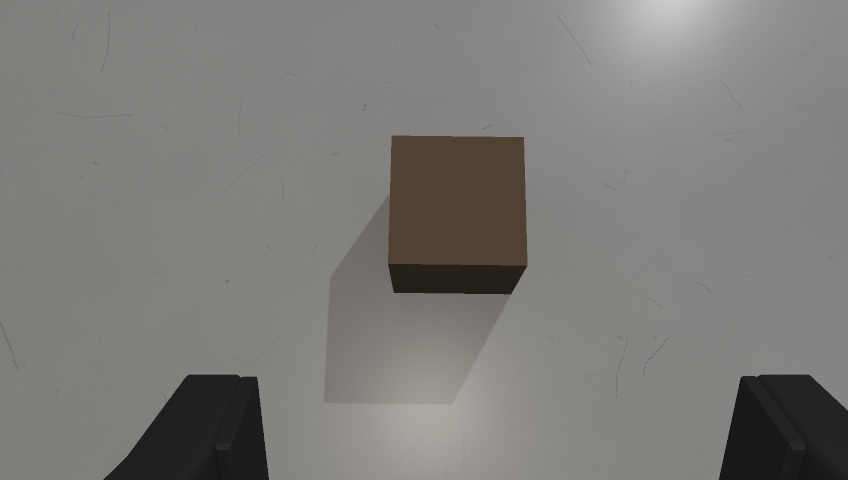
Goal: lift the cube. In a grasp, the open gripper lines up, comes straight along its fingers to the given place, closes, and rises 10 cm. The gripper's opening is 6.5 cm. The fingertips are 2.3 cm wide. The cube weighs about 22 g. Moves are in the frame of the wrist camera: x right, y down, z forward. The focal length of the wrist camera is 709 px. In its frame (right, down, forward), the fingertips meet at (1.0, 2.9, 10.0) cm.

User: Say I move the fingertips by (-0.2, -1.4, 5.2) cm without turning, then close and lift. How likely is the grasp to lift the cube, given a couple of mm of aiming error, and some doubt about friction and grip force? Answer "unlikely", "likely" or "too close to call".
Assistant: too close to call
